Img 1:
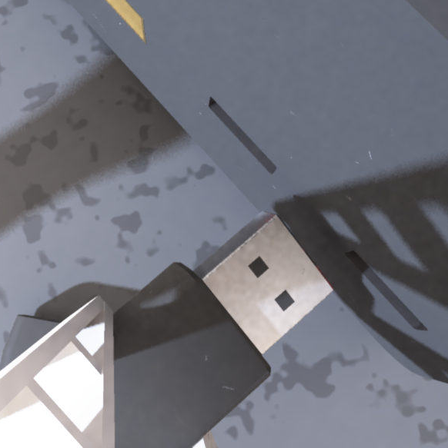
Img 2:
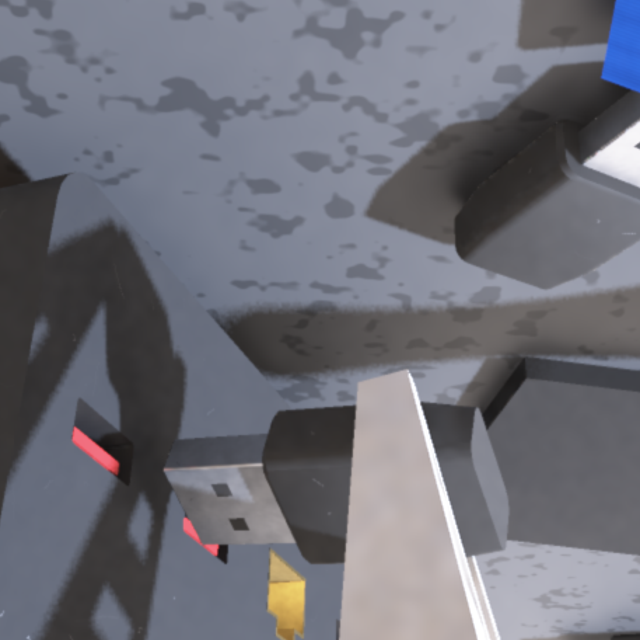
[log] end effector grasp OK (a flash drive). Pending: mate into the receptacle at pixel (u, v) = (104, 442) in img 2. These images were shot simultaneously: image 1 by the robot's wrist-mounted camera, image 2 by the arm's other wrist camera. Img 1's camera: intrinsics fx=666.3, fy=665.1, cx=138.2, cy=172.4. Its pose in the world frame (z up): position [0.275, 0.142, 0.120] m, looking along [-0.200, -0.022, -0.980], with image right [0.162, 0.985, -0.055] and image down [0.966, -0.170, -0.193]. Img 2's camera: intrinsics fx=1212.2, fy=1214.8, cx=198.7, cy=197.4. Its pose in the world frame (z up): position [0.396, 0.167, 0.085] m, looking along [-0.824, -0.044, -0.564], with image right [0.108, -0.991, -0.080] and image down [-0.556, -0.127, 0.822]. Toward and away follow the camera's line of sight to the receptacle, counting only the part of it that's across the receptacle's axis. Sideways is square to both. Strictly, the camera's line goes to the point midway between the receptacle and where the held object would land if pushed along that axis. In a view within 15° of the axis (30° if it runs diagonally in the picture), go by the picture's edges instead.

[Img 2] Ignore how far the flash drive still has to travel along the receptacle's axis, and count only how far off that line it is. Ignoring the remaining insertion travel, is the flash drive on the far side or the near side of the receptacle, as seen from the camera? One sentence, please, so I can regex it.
It is on the far side.
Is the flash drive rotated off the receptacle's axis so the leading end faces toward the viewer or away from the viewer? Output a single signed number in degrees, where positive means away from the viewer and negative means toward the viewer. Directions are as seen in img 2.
1
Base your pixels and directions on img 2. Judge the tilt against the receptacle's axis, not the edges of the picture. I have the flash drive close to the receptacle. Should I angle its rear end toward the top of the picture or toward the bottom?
Top
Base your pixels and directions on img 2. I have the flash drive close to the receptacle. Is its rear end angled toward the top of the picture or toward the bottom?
Bottom
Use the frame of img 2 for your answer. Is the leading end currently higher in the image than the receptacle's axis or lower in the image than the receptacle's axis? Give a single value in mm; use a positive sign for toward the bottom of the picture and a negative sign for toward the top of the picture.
6.0
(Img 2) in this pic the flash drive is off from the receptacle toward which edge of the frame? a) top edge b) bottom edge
b
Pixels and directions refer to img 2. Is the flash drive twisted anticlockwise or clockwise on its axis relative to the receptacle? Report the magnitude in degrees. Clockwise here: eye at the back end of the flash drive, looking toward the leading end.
clockwise, 21°
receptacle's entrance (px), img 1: (384, 290)
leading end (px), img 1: (298, 249)
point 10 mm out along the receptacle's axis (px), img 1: (324, 345)
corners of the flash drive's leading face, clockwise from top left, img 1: (262, 209), (277, 213), (335, 289), (318, 281)
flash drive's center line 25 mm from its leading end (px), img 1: (141, 388)
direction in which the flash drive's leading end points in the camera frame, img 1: [0.76, -0.63, 0.13]
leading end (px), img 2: (187, 492)
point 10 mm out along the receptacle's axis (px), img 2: (191, 432)
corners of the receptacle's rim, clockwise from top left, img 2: (78, 395), (134, 444), (129, 487), (71, 441)
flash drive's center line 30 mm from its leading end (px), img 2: (463, 480)
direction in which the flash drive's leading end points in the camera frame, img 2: [-0.90, 0.14, 0.41]
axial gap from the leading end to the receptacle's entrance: 4.7 mm
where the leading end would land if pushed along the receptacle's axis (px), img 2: (148, 496)
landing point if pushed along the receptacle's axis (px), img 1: (327, 223)
